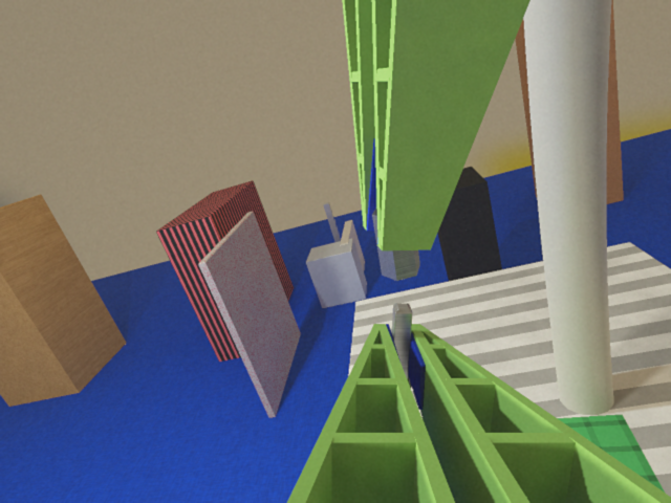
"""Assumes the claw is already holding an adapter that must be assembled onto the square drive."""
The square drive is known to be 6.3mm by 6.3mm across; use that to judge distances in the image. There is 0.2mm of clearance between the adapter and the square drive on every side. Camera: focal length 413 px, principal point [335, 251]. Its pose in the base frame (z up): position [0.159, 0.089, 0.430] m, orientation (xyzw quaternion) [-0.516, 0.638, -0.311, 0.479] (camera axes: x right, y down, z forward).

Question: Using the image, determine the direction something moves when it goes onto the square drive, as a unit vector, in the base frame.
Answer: [0.01, 0.29, -0.96]

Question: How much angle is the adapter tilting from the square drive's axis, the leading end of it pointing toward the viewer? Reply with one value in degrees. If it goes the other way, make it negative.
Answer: -6.5

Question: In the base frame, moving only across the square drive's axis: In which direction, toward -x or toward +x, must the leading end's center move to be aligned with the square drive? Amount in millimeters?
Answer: -x, 5 mm

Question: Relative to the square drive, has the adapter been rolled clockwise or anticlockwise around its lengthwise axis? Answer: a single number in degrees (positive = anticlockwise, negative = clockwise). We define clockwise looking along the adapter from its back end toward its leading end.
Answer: +10.2

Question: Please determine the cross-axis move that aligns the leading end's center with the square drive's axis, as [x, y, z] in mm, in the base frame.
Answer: [-5.0, -0.5, -0.2]

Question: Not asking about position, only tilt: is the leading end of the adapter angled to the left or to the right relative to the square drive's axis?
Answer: right

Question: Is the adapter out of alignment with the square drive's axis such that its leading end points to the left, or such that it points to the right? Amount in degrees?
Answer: right, 9.7°

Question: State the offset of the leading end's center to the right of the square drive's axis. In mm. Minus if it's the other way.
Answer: -1

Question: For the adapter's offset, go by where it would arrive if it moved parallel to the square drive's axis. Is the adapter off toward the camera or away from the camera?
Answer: away from the camera

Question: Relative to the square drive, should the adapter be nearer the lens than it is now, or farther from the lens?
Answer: Nearer
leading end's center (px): [401, 270]
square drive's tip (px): [402, 306]
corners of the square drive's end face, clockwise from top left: [394, 302], [408, 302], [411, 309], [396, 309]
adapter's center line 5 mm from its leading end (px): [399, 258]
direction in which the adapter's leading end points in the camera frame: [0.19, 0.88, 0.43]
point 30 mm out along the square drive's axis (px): [408, 227]
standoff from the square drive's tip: 12 mm
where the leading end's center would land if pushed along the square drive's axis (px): [399, 299]
